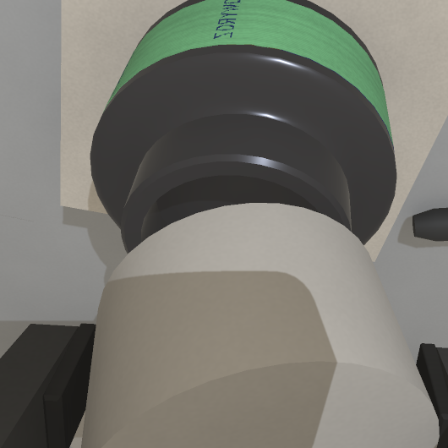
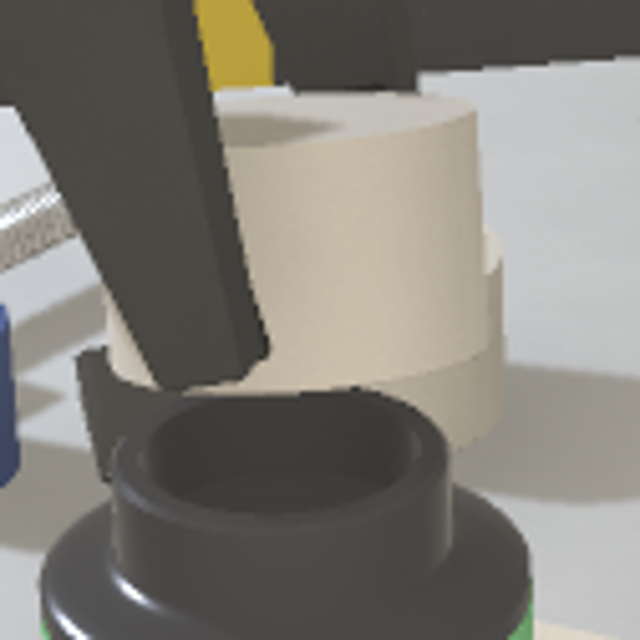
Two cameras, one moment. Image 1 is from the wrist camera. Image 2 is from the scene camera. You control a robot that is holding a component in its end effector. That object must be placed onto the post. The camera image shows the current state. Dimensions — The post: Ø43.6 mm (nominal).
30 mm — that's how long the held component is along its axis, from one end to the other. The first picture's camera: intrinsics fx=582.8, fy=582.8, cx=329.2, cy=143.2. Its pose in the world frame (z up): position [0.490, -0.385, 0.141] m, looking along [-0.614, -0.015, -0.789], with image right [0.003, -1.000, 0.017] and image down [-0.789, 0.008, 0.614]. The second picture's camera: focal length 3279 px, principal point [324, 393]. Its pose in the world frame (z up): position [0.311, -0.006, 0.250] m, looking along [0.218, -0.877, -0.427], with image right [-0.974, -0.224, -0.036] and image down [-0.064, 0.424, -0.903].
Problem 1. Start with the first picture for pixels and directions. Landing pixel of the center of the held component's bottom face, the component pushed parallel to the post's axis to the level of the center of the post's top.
[251, 255]

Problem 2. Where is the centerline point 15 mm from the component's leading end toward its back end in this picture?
[255, 385]

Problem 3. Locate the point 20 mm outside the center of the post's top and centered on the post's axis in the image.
[224, 339]

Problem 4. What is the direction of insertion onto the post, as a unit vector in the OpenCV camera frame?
[-0.02, -0.61, 0.79]

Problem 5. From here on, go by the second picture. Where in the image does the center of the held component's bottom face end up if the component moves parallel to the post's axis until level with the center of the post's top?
[304, 443]

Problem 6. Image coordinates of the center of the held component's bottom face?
[300, 353]

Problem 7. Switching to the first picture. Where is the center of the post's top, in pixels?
[237, 246]

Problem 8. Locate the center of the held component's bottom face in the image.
[244, 311]

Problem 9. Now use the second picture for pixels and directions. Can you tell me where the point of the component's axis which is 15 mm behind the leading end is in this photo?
[291, 236]

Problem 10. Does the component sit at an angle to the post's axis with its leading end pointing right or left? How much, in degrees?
2 degrees right

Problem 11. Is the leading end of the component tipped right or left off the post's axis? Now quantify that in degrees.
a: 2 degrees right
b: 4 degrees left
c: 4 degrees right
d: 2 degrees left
a

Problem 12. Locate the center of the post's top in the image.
[279, 450]

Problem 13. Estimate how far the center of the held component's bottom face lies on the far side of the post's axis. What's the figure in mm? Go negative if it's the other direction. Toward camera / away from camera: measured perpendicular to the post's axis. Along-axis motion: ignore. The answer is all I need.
2

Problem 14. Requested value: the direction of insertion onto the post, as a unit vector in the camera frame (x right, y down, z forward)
[0.04, 0.90, 0.43]

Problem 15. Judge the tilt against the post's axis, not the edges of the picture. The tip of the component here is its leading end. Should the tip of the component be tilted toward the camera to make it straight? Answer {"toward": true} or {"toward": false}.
{"toward": false}

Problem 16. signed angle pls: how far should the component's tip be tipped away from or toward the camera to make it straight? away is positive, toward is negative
+13°
